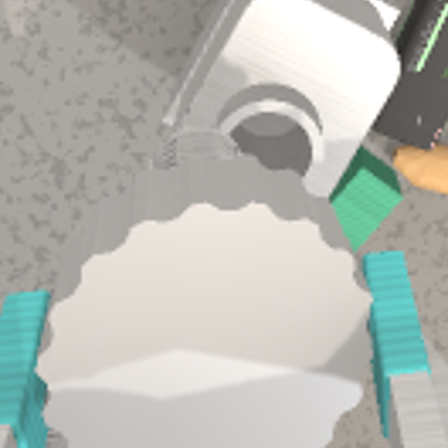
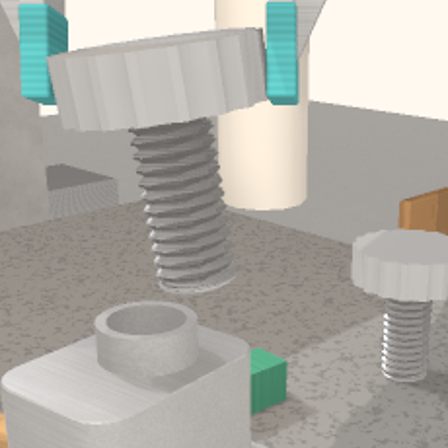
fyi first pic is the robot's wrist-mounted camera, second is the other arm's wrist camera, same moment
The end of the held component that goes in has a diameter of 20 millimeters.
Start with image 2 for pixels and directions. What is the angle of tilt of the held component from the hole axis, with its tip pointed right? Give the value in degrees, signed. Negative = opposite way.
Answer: 8

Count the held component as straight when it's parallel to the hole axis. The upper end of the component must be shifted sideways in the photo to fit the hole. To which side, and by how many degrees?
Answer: Right, 8°

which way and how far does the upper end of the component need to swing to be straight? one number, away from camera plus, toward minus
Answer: -2°

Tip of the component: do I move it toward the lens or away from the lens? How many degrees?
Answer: Away from the lens, 2°

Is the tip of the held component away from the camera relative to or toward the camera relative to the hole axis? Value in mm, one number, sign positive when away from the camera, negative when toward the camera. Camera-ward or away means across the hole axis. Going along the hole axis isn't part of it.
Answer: -8
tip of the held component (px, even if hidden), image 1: [196, 166]
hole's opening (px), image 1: [268, 153]
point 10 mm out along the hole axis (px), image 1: [267, 175]
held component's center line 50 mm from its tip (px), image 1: [211, 325]
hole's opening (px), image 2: [146, 319]
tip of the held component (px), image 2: [198, 281]
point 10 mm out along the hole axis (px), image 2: [144, 282]
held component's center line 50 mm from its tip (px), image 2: [161, 73]
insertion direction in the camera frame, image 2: [-0.02, 0.93, 0.37]
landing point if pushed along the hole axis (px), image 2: [200, 329]
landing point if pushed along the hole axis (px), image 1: [202, 138]
